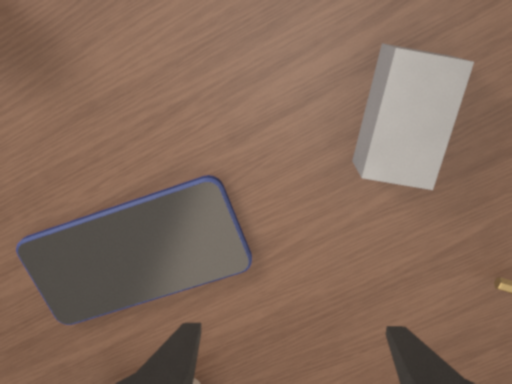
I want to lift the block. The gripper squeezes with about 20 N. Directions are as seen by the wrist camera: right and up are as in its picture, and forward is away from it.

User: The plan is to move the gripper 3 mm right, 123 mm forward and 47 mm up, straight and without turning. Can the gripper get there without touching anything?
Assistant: Yes.

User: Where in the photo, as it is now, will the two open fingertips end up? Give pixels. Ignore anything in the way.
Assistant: (229, 186) and (333, 187)
